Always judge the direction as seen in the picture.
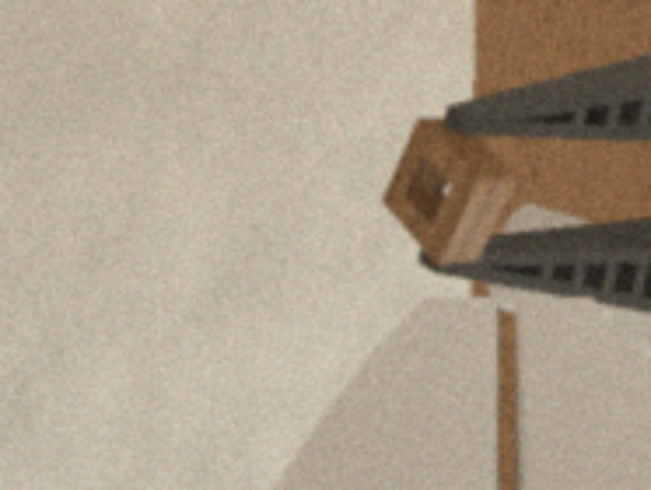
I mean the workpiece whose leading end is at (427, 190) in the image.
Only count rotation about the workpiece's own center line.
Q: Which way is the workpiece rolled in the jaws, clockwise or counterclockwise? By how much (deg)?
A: 19° clockwise
